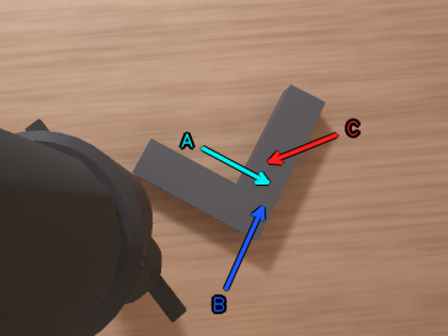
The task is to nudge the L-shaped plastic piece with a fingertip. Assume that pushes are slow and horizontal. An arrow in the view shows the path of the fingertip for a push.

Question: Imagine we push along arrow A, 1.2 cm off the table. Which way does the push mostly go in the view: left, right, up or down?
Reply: right

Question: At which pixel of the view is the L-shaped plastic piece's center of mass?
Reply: [237, 168]

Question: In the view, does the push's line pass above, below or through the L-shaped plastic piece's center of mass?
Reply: Through it

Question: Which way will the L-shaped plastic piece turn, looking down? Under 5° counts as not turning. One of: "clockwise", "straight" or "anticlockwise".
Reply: straight
